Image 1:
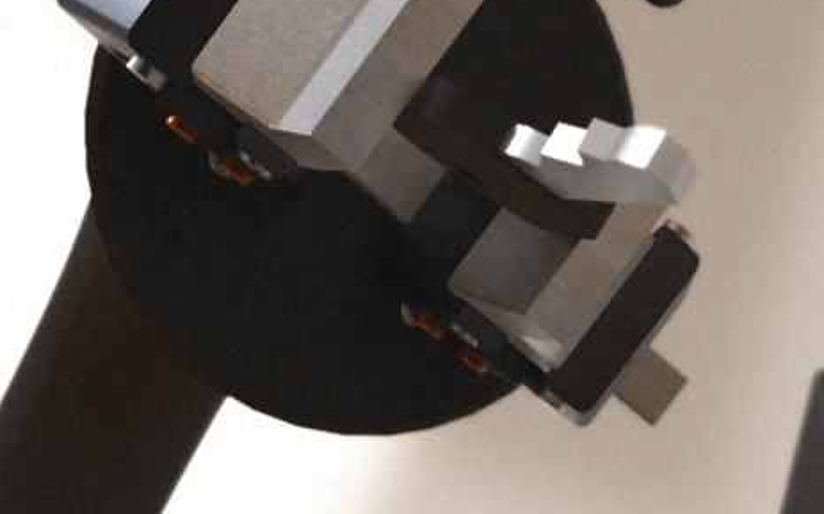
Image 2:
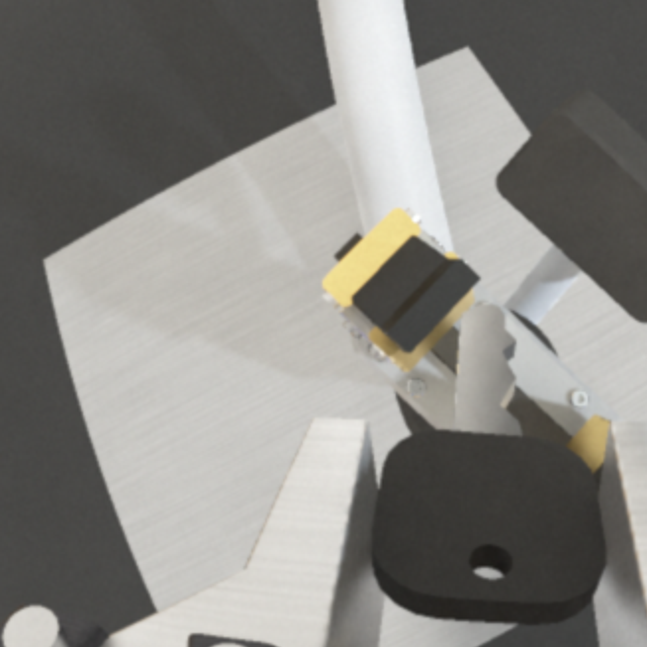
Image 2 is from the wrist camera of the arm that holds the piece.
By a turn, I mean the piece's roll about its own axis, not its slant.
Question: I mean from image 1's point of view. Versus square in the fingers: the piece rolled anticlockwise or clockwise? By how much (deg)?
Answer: anticlockwise, 6°
